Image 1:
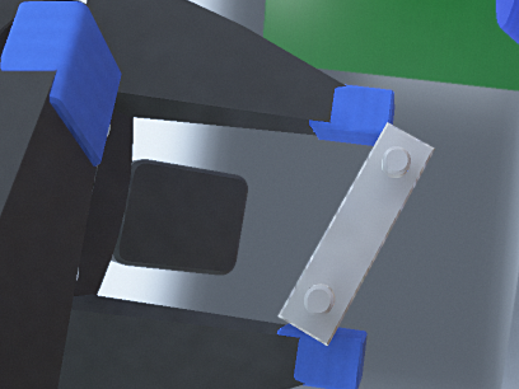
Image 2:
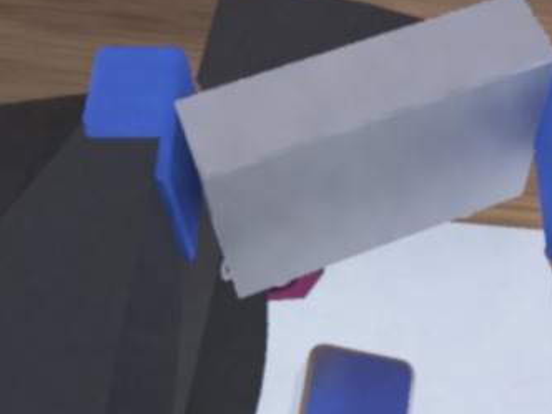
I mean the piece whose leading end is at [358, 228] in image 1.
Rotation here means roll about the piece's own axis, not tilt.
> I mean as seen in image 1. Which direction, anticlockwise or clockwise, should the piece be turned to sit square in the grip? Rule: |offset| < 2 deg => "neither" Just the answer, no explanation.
anticlockwise
